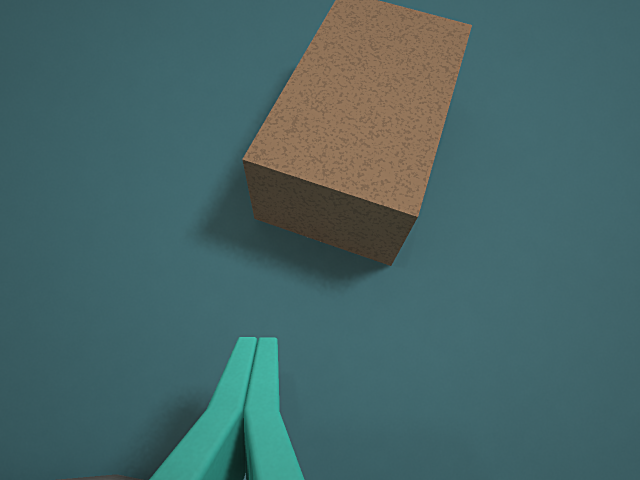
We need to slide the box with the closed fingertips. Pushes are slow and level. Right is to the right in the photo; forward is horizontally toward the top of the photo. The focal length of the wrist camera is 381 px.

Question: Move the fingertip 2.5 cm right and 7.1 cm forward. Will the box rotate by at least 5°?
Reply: No
